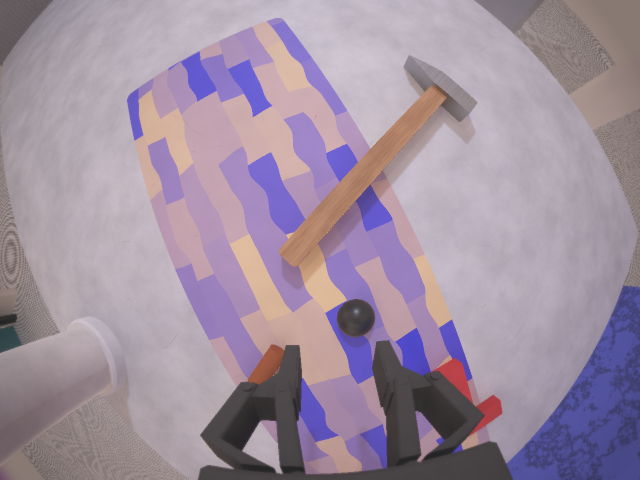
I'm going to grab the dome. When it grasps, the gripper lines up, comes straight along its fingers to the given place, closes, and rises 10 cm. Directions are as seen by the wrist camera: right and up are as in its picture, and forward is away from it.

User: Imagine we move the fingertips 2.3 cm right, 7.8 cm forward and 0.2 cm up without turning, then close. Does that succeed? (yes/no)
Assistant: yes

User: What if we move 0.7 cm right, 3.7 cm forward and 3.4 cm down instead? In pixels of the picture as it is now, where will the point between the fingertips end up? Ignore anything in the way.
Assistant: (343, 378)

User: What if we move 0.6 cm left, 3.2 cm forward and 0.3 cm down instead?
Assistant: (325, 340)
